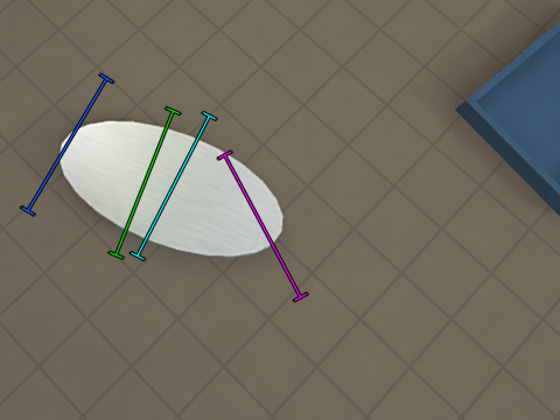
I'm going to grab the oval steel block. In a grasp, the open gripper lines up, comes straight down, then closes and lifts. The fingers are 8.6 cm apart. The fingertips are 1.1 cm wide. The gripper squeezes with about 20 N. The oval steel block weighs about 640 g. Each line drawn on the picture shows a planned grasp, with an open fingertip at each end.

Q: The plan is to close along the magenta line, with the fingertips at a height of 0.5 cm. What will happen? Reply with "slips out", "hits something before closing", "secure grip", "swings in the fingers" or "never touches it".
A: hits something before closing
